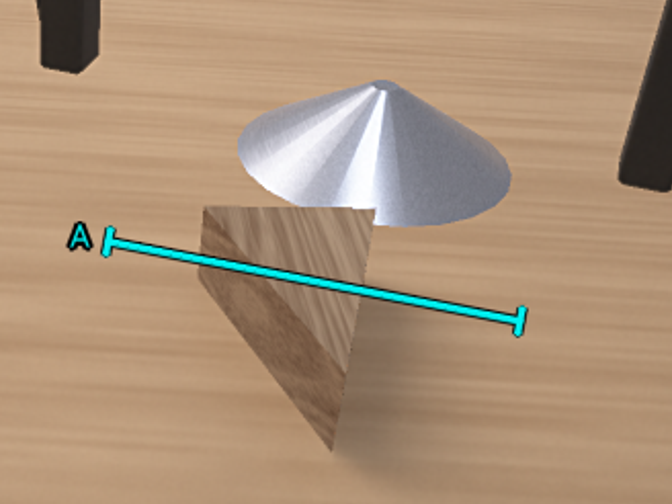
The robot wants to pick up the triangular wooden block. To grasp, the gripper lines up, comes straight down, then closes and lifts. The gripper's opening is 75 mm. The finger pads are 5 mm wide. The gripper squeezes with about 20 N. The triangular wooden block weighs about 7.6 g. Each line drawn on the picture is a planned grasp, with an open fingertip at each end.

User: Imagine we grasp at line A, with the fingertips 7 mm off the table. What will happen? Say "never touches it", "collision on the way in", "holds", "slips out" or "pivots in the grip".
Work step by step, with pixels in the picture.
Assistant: Open fingertips: [108, 241] and [520, 321]
Way in: clear.
The fingers overlap it by 9 mm from their tips.
Width at the pads: 27 mm
Once gripped, the pads press on it about 20° from head-on.
Weight: about 7.6 g
Center of mass: [301, 293], 8 mm horizontally from the middle of where it's gripped
The pads can hold that.
Answer: holds
